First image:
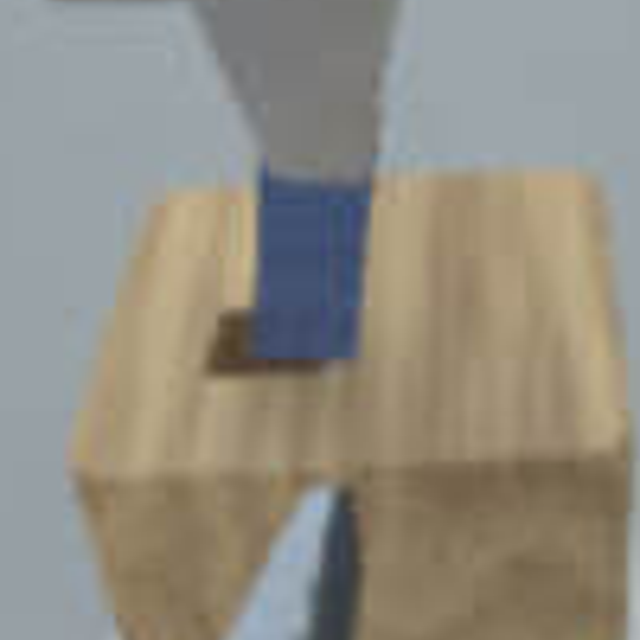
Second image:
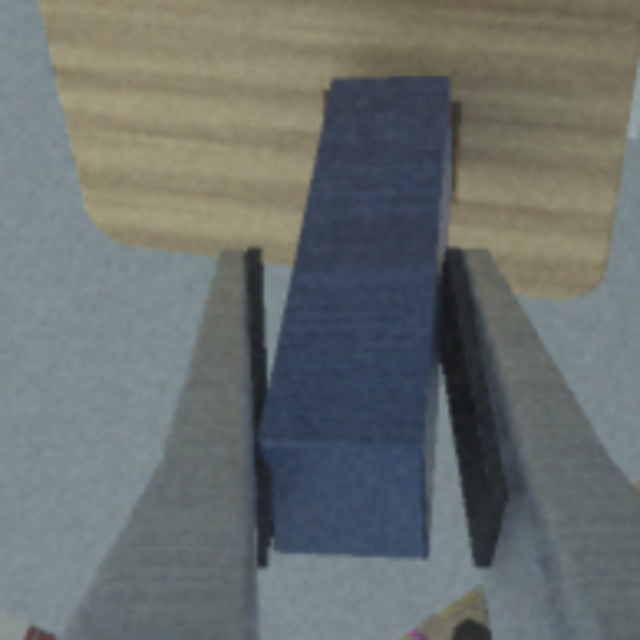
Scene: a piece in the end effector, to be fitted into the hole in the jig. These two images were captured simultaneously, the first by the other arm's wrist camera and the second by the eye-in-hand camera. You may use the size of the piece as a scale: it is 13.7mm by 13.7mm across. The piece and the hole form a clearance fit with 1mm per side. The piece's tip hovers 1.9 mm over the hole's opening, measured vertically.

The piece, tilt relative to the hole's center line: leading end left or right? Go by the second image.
Left
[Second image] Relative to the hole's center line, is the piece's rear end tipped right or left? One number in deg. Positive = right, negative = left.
4
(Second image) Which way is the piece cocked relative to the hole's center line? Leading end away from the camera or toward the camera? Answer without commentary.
Away
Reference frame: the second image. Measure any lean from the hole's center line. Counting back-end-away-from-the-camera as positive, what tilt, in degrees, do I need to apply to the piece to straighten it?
11 degrees
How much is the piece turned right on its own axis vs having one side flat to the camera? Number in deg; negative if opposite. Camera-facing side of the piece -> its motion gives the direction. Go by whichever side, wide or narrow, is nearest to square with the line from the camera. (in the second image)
-9
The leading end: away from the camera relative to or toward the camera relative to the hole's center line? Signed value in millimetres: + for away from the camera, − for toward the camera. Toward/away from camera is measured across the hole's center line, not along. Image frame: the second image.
-5
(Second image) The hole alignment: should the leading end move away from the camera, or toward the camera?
Away
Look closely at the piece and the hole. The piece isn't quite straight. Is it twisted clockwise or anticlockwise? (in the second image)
anticlockwise
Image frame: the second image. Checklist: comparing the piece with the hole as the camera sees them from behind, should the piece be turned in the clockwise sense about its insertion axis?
Yes
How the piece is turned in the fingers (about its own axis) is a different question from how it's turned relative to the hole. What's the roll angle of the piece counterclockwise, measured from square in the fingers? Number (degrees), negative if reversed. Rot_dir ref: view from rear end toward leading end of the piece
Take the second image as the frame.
7
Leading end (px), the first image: (306, 326)
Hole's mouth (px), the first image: (270, 338)
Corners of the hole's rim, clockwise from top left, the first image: (220, 309), (332, 302), (323, 369), (205, 376)
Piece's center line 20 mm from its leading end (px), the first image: (313, 205)
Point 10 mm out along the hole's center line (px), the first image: (260, 275)
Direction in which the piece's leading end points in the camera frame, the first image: [-0.16, 0.67, 0.72]
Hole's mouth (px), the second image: (391, 148)
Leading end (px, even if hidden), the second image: (393, 126)
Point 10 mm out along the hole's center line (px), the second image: (376, 203)
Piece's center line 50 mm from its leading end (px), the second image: (356, 411)
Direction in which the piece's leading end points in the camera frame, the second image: [0.17, -0.60, 0.78]
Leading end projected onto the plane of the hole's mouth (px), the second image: (395, 115)
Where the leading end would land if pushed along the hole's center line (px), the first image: (308, 338)
